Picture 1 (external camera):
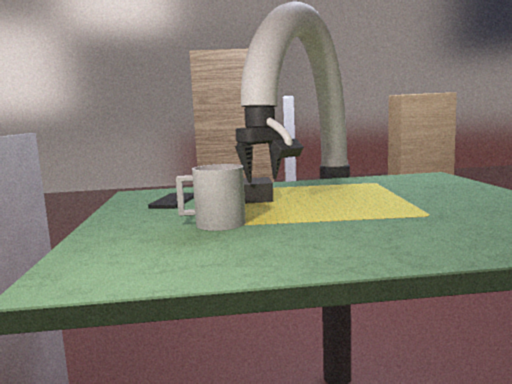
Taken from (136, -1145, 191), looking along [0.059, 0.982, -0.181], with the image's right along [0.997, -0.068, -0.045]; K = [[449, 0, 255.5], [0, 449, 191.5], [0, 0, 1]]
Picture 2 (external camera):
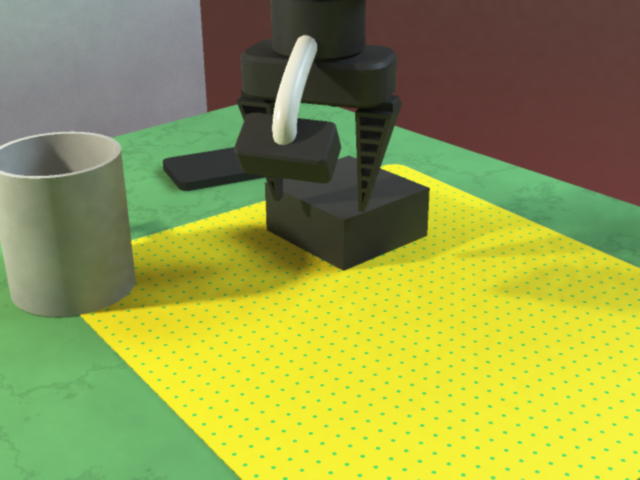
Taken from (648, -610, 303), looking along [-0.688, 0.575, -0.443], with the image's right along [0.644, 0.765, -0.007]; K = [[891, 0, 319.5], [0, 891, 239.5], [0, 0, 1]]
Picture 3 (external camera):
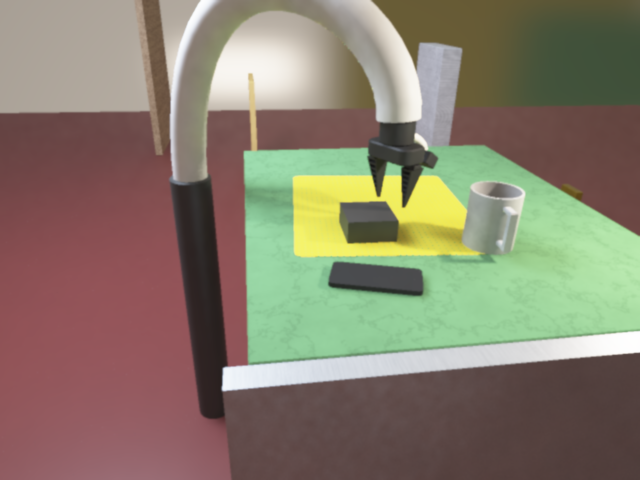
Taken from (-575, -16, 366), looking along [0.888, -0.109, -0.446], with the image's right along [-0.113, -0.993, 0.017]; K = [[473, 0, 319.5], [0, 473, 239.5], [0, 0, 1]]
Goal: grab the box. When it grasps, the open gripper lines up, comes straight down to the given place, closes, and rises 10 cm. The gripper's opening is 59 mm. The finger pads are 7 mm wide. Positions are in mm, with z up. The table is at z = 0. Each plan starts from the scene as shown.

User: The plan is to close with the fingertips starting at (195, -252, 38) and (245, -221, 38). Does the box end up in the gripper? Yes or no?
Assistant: No

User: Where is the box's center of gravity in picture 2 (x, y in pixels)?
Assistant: (346, 209)

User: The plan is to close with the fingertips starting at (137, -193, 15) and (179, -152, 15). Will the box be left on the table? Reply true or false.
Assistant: true
